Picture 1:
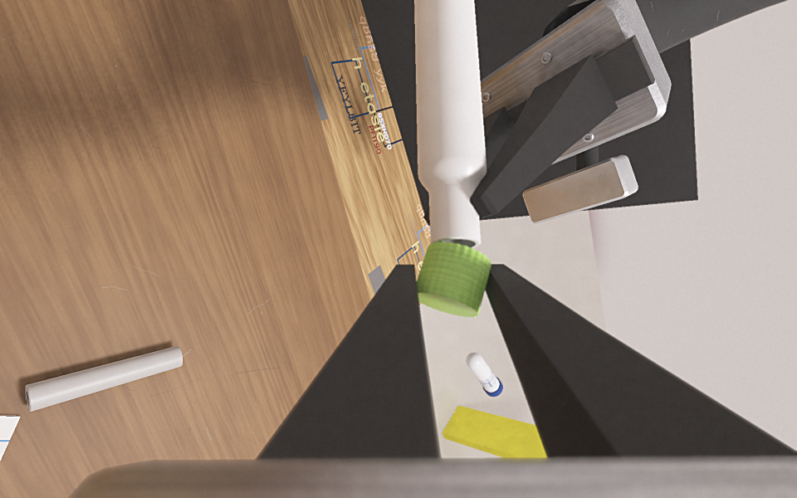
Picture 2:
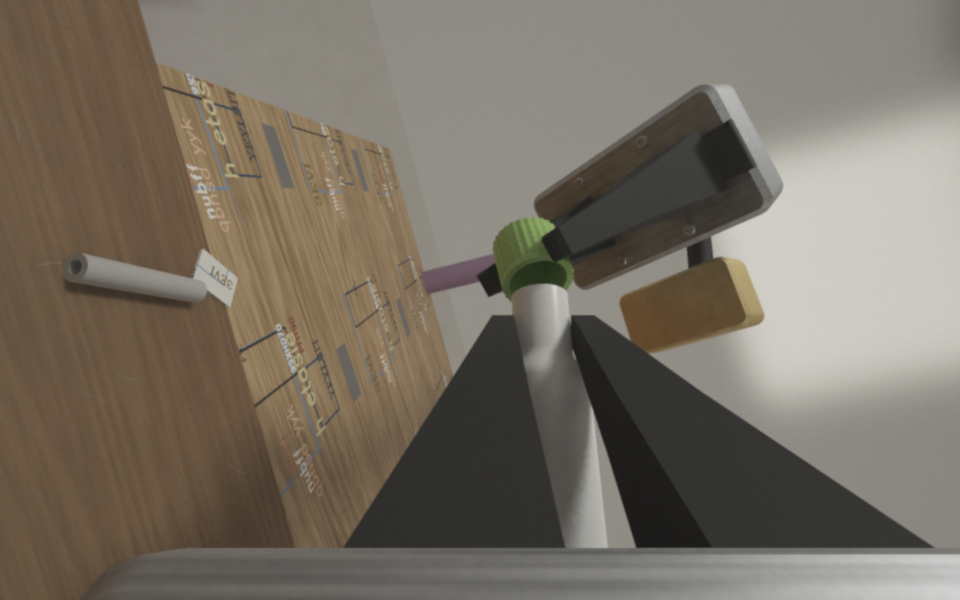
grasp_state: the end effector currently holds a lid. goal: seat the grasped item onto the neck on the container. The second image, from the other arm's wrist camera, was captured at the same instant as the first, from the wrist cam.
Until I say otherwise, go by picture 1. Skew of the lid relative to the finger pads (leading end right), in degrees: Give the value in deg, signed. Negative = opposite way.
18

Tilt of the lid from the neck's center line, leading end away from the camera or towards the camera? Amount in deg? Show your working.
If it were straight, the lid would be seen about 76° from end-on
It's seen about 70° from end-on
Its tail end leans 76 - 70 = 6° towards the camera, so its leading end points away from the camera
So: Away, 6°

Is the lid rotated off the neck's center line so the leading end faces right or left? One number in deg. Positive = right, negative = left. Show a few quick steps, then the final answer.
Leading end at (458, 256)
10 mm back along its center line: (451, 283)
If it were straight, that would be at (460, 285)
The difference has a component of 9.0 px left
At about 3.02 px/mm, that's 9.0 / 3.02 = 3.0 mm
Its tail end leans asin(3.0 / 10) = 17° that way, so its leading end points right
So: 17

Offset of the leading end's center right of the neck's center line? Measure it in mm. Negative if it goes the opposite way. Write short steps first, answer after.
Leading end at (458, 256), neck at (455, 245)
Gap along the axis ≈ 3.7 mm
Pushed straight on, it lands at (458, 246)
Its miss has a component of 2.9 px right
Scale that way ≈ 2.94 px/mm
Offset = 2.9 / 2.94 = 1.0 mm
So: 1.0

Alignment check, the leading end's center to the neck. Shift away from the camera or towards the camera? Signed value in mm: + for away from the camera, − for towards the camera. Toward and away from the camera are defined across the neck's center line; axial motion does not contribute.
-1.5

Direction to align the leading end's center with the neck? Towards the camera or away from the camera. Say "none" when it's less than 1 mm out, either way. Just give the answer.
Towards

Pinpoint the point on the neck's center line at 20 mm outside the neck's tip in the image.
(458, 303)

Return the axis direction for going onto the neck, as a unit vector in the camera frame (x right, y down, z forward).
[-0.01, -0.96, 0.27]

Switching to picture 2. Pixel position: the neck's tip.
(539, 295)

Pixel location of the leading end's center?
(538, 282)

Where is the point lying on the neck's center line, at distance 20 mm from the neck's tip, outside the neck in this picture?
(535, 240)

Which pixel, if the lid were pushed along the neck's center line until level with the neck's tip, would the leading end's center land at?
(538, 293)

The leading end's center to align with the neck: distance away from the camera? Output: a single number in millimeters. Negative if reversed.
1.8

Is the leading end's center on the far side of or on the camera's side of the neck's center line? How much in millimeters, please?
Camera's side, 1.8 mm
